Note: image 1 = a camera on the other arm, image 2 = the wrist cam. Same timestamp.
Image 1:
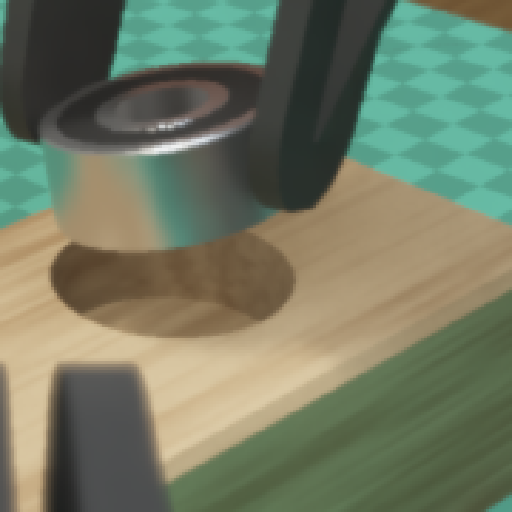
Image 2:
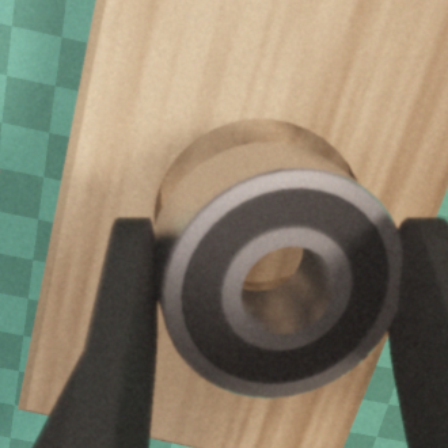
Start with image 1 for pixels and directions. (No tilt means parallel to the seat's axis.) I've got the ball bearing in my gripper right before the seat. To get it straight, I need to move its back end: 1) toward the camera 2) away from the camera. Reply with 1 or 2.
1
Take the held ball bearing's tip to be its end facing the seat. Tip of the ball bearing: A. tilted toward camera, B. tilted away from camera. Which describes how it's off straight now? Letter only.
A
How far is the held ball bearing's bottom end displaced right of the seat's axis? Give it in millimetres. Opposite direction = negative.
+0.1
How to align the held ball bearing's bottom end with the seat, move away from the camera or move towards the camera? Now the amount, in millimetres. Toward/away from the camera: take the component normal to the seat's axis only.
0.2 mm towards
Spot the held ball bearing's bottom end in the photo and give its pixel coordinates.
(175, 199)
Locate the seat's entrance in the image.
(171, 274)
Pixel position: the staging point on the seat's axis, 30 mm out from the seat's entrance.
(182, 41)
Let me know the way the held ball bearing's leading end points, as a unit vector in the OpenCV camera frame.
[0.21, 0.86, 0.46]
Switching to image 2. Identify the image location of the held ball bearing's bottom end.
(262, 252)
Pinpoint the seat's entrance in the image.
(258, 222)
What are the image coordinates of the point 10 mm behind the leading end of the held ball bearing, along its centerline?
(283, 284)
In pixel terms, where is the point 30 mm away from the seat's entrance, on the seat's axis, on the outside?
(270, 325)
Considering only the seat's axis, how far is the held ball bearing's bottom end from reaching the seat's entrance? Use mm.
10.1 mm
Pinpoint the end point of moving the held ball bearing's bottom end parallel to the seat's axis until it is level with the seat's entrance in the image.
(259, 224)
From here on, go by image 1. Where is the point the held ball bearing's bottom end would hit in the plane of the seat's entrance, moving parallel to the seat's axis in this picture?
(172, 273)
